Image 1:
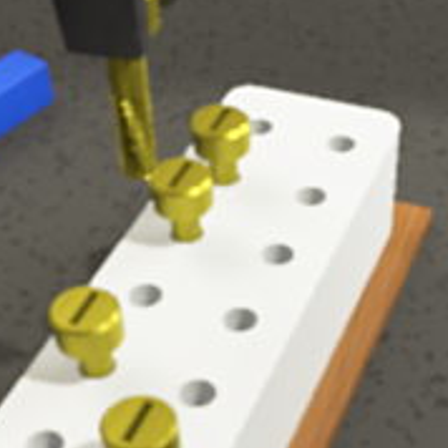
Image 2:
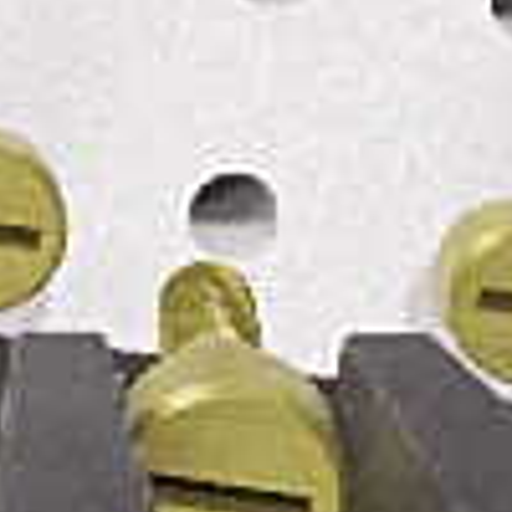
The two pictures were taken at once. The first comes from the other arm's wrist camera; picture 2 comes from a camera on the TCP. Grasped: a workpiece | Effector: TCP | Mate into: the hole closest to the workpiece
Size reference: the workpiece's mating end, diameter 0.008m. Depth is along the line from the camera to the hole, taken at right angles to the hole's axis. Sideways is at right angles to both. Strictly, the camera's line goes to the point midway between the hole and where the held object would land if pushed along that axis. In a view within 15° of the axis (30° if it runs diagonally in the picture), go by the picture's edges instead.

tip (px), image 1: (140, 171)
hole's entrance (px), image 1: (145, 295)
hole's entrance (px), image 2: (233, 216)
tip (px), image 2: (206, 304)
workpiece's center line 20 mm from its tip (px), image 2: (216, 391)
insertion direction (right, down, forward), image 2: [-0.01, -0.19, 0.98]
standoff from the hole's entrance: 30.7 mm
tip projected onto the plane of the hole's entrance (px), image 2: (167, 206)
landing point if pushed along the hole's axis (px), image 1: (157, 278)
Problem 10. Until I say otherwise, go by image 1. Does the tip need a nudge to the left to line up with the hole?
yes
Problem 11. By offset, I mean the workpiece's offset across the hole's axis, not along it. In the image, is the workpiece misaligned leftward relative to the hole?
No
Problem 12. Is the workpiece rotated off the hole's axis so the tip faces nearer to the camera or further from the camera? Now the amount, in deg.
nearer, 5°
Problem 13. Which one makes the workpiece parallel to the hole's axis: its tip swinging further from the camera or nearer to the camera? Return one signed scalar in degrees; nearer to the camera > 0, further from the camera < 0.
-5
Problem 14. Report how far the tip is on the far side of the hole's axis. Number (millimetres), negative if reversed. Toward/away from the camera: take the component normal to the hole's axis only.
5.3
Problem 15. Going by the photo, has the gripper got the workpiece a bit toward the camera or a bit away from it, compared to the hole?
A bit away from the camera, 5.3 mm.
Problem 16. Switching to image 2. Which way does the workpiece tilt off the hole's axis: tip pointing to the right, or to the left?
right
